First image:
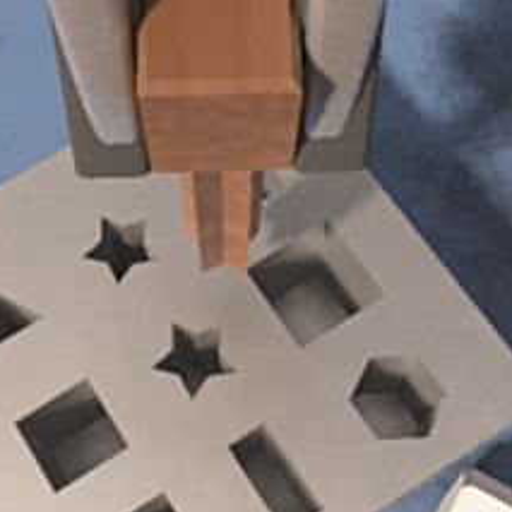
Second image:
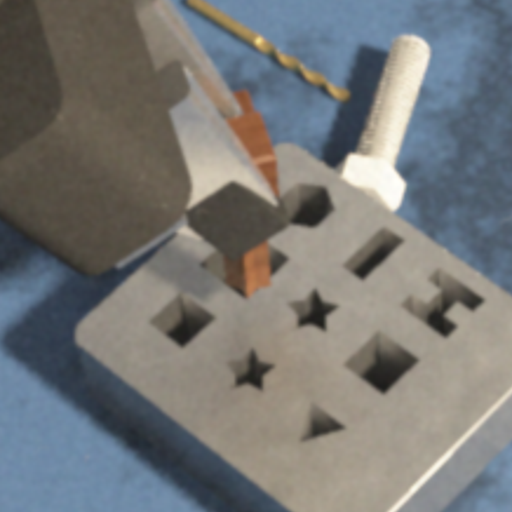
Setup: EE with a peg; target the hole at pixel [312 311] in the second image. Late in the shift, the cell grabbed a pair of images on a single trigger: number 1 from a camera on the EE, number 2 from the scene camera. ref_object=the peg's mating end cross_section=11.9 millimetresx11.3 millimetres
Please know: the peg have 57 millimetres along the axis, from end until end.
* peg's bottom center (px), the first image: [223, 243]
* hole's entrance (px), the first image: [194, 357]
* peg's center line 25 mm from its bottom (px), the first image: [221, 170]
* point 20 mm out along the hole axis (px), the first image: [184, 319]
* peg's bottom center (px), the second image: [248, 280]
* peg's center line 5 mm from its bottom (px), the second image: [247, 268]
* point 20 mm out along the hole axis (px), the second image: [308, 269]
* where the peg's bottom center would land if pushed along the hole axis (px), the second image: [252, 308]
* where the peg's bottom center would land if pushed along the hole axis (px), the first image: [226, 274]
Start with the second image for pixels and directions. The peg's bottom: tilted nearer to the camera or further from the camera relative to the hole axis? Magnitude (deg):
nearer, 2°
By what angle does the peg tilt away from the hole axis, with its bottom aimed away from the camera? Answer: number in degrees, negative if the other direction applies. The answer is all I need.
-2
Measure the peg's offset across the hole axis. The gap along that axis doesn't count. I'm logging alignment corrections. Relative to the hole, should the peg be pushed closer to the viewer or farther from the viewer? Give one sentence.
It should be pushed closer to the viewer.
